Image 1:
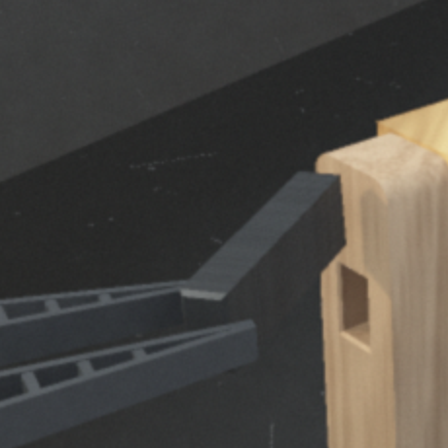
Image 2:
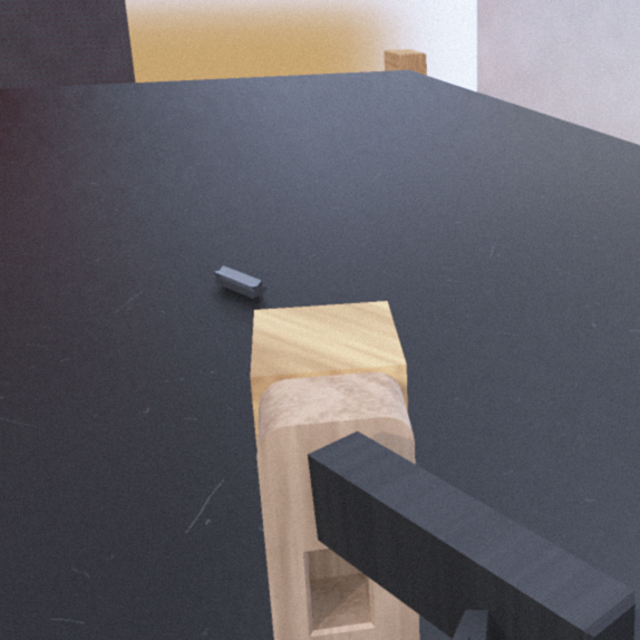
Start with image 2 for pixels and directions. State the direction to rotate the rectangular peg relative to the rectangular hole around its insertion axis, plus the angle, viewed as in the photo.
clockwise, 3°

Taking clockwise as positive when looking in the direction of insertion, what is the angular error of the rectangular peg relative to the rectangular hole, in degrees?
-3°

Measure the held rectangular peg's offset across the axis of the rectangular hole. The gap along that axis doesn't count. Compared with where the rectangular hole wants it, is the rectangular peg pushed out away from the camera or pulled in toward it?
Pulled in

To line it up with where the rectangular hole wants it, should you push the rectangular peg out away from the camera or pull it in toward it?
Push out

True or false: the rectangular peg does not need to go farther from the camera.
False

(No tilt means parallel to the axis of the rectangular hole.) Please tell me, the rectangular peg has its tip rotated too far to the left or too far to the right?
Too far to the left.

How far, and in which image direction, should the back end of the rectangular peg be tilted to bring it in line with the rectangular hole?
32° to the left

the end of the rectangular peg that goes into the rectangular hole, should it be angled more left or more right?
right
